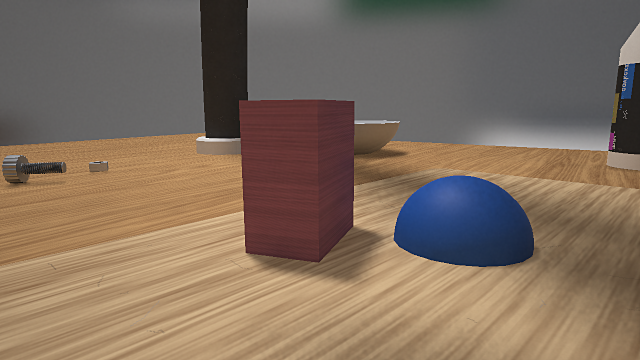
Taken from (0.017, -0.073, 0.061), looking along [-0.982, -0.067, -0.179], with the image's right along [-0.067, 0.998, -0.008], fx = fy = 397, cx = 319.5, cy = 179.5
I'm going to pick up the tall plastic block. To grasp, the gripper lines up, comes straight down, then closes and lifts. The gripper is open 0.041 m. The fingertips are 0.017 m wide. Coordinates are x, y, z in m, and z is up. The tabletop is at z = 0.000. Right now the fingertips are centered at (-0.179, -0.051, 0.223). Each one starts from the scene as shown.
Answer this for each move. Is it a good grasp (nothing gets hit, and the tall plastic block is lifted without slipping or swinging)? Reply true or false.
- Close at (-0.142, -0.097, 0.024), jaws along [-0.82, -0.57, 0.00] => false
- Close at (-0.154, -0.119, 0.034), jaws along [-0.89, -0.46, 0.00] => false
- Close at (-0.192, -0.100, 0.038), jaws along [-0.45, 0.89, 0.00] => false
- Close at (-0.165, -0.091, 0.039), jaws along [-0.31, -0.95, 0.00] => true
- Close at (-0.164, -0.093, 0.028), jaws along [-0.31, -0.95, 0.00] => true
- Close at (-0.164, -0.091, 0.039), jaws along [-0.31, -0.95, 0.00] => true
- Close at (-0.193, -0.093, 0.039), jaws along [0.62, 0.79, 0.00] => false
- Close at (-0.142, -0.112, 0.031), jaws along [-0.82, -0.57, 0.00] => false
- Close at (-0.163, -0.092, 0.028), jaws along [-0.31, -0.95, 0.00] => true
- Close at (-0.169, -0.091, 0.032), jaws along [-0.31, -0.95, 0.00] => true
